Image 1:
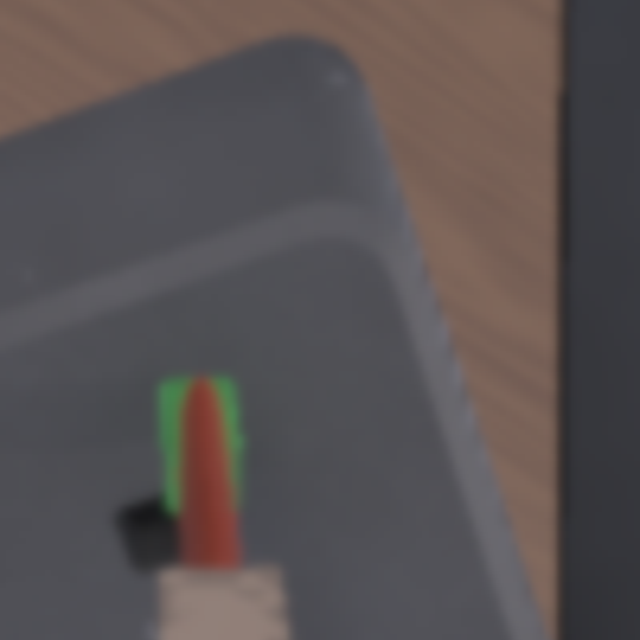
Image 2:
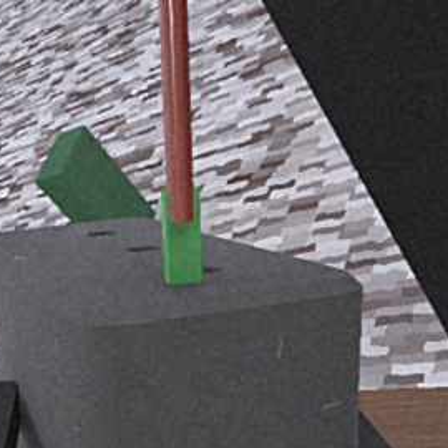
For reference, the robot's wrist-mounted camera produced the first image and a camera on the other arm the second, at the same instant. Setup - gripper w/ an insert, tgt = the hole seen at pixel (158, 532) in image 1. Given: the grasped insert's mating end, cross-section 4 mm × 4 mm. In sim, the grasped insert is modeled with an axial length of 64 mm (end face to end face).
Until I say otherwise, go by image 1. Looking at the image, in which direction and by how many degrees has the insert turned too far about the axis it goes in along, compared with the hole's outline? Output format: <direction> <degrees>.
clockwise 18.1
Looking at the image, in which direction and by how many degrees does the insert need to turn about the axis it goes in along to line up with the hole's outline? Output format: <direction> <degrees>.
counterclockwise 18.1
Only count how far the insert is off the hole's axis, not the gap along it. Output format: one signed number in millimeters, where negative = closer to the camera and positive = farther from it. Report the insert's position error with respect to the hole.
-7.5
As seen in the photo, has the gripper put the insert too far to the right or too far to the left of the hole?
It has put it too far to the right.
